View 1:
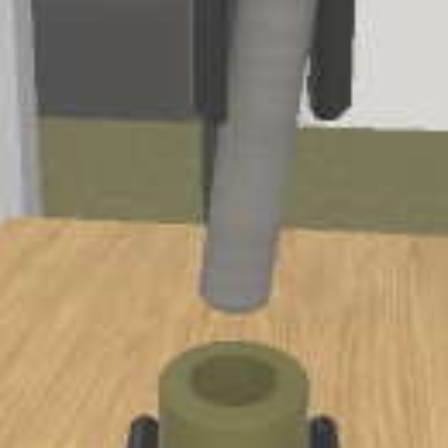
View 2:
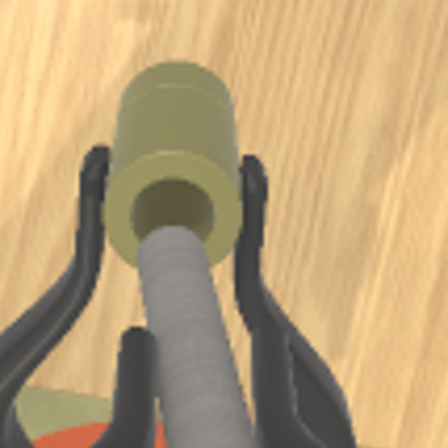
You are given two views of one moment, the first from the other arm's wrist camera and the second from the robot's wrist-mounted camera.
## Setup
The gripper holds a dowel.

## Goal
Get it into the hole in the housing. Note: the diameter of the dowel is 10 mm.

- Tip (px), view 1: [233, 299]
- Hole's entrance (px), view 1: [233, 379]
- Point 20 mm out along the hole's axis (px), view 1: [234, 251]
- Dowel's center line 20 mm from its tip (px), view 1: [252, 165]
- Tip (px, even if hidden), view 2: [170, 254]
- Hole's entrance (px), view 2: [172, 216]
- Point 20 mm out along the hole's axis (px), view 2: [169, 285]
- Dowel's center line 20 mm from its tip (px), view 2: [187, 332]
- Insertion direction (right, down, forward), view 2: [-0.02, -0.25, 0.97]
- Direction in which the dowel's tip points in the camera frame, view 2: [-0.14, -0.25, 0.96]
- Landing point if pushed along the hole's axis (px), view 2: [172, 213]
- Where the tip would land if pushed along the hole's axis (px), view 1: [232, 377]
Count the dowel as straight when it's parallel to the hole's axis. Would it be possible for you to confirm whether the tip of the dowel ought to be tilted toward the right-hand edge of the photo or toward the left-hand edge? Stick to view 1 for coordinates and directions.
It ought to be tilted toward the right-hand edge.
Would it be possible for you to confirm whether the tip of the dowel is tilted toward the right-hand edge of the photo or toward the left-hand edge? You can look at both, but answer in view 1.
It is tilted toward the left-hand edge.
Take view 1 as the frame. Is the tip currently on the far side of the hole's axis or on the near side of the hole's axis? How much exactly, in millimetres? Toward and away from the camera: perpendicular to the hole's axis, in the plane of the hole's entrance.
0.6 mm to the far side
